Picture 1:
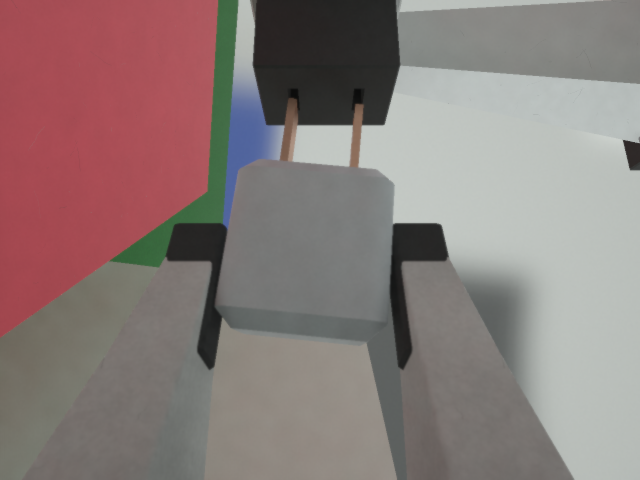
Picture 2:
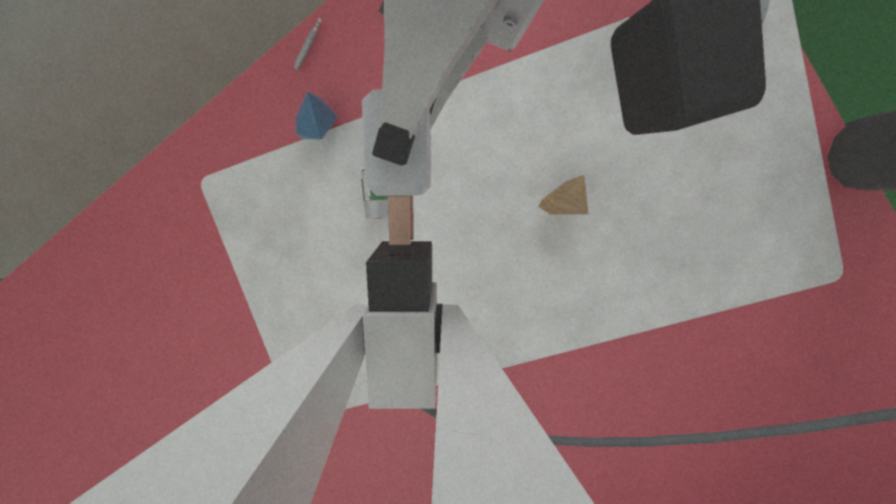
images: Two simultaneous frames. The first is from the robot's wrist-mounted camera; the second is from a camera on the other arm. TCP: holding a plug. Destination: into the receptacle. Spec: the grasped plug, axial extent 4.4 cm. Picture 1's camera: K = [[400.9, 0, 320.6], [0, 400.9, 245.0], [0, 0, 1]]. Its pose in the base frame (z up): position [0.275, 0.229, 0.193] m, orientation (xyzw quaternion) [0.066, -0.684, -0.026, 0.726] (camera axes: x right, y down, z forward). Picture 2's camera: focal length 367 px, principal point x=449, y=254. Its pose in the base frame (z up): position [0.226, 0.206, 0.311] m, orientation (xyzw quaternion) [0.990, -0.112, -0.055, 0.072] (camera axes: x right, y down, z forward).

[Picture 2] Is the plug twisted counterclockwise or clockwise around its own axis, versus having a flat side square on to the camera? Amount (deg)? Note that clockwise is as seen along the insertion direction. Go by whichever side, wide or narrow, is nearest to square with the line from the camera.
Clockwise, 7°
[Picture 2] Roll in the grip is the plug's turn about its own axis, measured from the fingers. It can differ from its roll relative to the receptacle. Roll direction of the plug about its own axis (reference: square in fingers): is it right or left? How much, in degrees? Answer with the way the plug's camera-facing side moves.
0°
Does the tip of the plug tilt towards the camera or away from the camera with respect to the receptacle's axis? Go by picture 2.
Towards
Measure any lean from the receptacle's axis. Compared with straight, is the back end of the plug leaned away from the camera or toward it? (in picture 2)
Away from the camera
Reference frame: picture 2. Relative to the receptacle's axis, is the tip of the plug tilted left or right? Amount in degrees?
Left, 1°
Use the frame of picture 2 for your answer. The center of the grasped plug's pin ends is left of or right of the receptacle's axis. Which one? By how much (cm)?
Right, 0.01 cm
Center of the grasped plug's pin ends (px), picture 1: x=325, y=109
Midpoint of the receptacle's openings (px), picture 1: x=325, y=99
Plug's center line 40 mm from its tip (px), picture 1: x=303, y=314
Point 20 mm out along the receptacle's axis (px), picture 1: x=326, y=192
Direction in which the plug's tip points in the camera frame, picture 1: [0.10, -0.95, 0.29]
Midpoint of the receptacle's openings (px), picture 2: x=402, y=249
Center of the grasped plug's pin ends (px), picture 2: x=402, y=242
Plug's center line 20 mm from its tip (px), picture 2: x=400, y=179
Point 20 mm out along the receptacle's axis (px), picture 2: x=400, y=187
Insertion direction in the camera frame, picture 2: [0.00, 0.96, 0.26]
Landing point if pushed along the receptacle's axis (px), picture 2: x=402, y=249
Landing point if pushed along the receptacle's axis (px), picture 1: x=325, y=99
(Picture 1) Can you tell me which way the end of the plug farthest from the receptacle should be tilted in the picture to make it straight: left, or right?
Right
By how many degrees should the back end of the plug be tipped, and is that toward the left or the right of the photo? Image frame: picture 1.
6°, toward the right.
